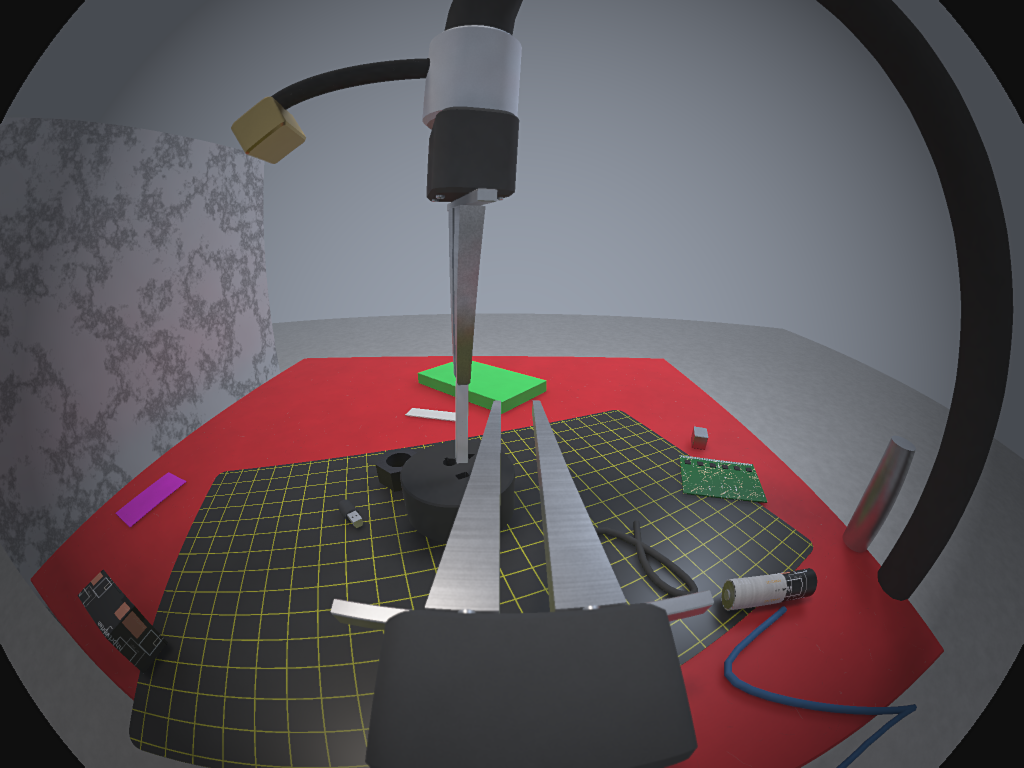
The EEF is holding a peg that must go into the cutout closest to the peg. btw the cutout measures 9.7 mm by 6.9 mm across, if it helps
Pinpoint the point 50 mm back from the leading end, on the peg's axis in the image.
(462, 394)
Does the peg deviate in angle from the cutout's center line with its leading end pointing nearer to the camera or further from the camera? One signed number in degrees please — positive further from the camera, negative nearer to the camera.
-12
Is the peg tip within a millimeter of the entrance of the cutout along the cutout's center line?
No
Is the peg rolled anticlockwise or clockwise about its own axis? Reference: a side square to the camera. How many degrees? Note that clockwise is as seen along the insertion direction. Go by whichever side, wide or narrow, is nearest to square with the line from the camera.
Hard to tell from this view: probably between 13° clockwise and 24° anticlockwise. I'd look again from closer, or from another side.
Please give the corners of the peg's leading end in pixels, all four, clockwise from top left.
(455, 460), (466, 460), (468, 462), (456, 463)
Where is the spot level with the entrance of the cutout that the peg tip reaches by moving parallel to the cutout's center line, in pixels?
(463, 475)
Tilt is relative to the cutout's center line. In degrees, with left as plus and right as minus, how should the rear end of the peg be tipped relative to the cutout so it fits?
+4°
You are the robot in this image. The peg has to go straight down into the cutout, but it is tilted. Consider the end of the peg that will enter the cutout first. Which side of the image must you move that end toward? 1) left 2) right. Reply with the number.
2
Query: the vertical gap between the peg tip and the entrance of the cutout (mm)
13.0 mm
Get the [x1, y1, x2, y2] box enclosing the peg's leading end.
[455, 460, 468, 463]
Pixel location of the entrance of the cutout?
(462, 475)
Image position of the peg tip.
(461, 461)
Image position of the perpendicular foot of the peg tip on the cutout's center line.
(461, 461)
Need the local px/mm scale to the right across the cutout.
1.3
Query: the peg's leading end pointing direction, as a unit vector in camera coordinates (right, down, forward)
[-0.03, 0.99, 0.15]
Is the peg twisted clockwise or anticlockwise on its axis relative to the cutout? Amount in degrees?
Unclear from this view: somewhere between 33° clockwise and 3° anticlockwise. I'd look again from closer, or from another side.
